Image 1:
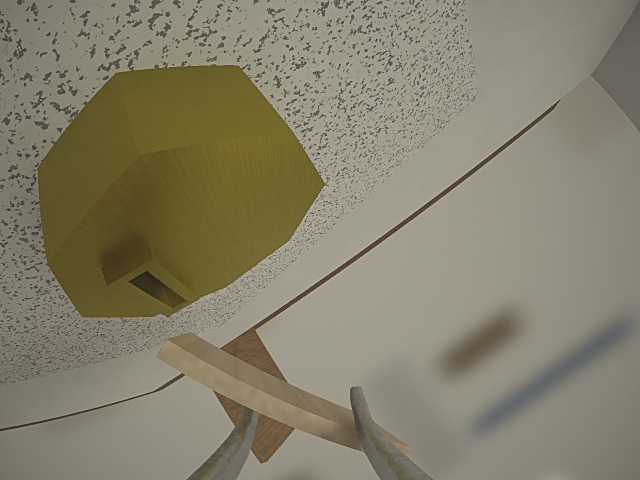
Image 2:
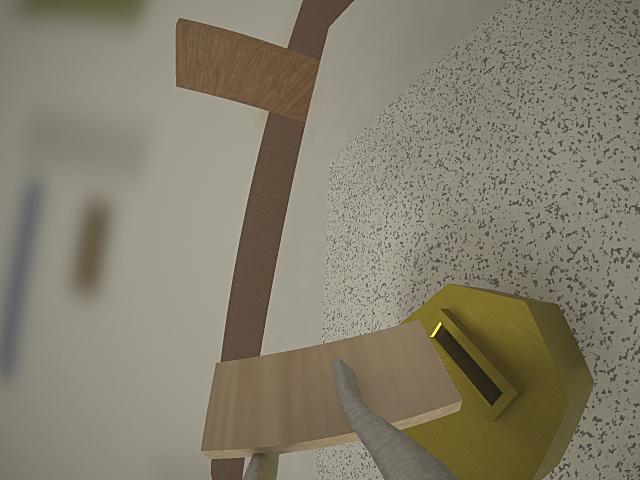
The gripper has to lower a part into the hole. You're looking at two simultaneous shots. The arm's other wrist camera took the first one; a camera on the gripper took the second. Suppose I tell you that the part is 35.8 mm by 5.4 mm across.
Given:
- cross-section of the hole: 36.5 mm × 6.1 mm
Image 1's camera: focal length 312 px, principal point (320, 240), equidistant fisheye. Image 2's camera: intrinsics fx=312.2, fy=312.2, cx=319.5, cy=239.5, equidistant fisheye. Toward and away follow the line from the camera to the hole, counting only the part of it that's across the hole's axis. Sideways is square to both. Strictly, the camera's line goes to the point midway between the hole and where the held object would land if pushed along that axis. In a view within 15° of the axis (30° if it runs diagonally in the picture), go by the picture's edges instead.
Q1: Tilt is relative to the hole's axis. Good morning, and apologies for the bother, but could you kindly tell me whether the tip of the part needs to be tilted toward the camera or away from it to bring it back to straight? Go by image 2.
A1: Away
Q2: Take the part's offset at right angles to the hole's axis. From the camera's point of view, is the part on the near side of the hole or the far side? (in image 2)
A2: The near side.
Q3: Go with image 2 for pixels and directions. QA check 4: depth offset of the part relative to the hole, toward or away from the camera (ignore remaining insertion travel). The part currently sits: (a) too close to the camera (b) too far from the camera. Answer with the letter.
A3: a
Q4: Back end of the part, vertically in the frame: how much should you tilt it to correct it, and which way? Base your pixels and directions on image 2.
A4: 12.0°, up
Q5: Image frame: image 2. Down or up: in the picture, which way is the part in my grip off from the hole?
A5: up
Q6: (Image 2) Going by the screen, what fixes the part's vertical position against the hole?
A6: Bring it lower
